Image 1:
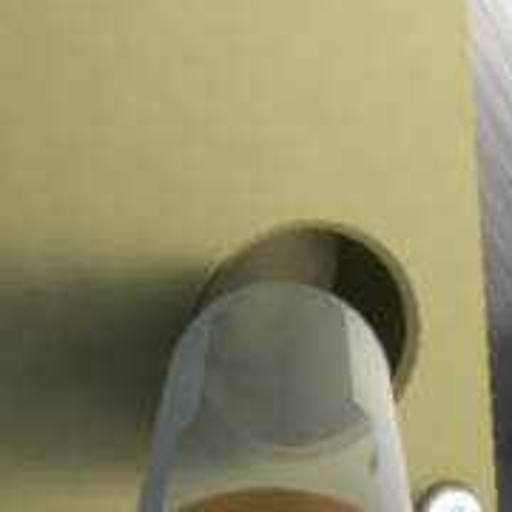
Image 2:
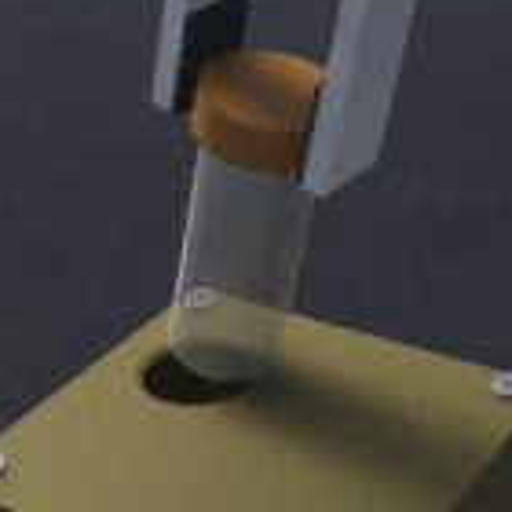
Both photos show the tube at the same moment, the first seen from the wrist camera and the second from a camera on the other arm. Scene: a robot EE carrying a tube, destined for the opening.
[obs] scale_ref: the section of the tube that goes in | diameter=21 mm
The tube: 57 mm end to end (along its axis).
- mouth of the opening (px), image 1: (305, 341)
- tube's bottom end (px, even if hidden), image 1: (278, 389)
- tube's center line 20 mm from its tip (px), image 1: (275, 485)
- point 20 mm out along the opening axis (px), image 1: (368, 426)
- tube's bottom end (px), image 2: (223, 345)
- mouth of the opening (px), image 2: (200, 369)
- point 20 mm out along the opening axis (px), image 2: (194, 275)
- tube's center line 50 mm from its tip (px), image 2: (267, 123)
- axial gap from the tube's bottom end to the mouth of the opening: 5 mm
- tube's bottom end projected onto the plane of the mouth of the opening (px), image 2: (225, 370)
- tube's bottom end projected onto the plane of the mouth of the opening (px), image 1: (264, 368)
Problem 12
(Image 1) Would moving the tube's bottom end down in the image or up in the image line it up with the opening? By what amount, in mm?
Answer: up, 2 mm
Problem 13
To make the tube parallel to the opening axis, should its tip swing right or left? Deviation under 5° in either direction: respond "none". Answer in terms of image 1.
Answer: left
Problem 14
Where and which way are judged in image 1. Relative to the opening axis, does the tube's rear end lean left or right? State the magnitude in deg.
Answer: left, 15°
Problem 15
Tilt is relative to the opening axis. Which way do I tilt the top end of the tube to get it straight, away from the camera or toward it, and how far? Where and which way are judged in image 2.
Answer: Away from the camera, 11 degrees
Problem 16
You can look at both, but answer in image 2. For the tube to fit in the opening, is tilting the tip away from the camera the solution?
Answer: No
